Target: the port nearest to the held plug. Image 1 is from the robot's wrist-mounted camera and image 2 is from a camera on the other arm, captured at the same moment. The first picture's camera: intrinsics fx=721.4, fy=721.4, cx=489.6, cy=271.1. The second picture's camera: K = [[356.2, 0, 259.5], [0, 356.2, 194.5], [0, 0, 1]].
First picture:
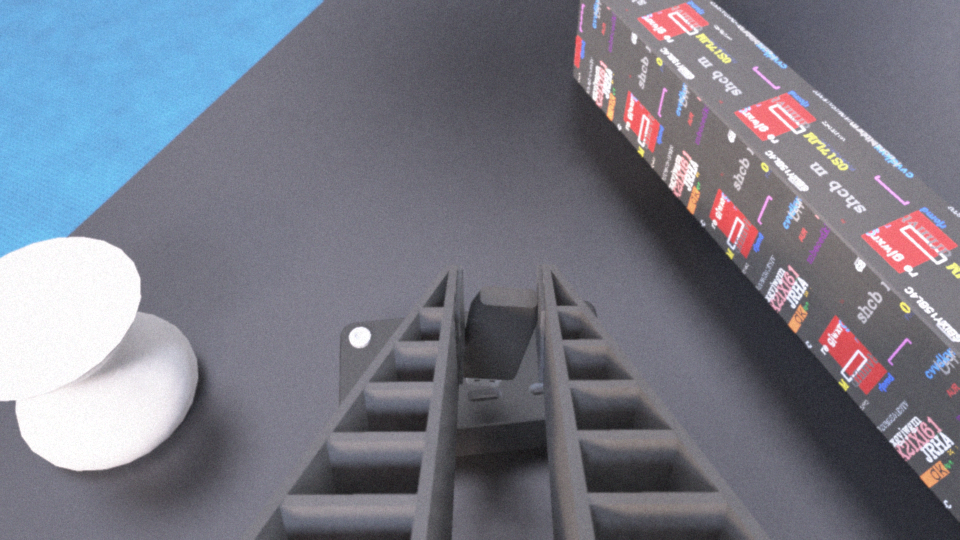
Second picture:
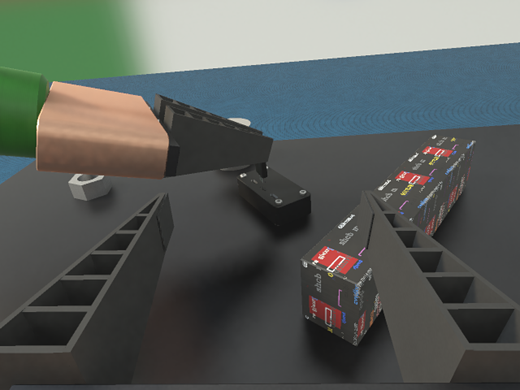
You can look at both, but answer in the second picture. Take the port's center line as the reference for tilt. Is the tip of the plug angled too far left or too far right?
Too far right
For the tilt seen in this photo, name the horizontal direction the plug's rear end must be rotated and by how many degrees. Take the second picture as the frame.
Right, 2°
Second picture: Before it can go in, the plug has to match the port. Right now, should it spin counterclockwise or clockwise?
counterclockwise
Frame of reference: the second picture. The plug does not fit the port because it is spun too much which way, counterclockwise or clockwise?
clockwise
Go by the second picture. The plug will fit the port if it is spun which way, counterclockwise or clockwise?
counterclockwise
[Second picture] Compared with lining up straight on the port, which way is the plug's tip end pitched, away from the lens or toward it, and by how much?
Away from the lens, 10°
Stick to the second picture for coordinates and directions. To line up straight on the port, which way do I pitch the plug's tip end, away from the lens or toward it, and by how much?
Toward the lens, 10°
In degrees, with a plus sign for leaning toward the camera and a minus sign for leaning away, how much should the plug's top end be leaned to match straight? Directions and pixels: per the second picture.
-10°
